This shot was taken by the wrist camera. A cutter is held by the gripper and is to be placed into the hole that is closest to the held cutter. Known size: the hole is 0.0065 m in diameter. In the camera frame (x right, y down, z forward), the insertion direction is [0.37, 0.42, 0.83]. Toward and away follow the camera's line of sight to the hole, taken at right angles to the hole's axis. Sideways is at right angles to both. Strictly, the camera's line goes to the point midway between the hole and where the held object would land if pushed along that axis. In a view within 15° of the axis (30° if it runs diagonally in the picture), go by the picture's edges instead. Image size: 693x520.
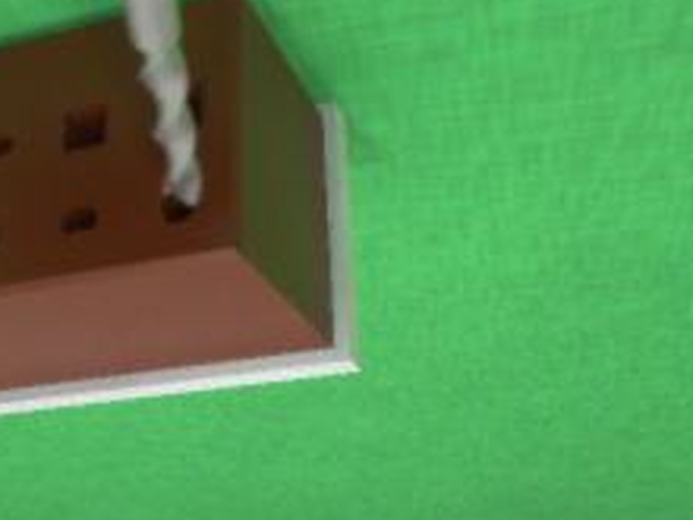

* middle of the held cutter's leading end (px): (183, 191)
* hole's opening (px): (177, 202)
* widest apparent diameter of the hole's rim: 40 px
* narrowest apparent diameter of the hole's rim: 32 px
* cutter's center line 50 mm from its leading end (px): (150, 7)
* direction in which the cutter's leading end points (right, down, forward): [0.03, 0.43, 0.90]
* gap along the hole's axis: 0.005 m
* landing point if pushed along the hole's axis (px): (194, 202)
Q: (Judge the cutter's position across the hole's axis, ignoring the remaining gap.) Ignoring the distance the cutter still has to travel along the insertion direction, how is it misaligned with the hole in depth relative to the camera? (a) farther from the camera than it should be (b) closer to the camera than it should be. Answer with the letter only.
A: b
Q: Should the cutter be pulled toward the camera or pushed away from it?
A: pushed
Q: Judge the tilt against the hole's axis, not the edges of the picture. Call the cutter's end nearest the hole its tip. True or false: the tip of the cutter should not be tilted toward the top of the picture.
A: False
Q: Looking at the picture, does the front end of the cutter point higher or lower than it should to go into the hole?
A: lower
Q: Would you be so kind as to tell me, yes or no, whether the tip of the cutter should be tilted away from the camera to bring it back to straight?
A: No
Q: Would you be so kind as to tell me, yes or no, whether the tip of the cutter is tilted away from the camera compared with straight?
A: Yes
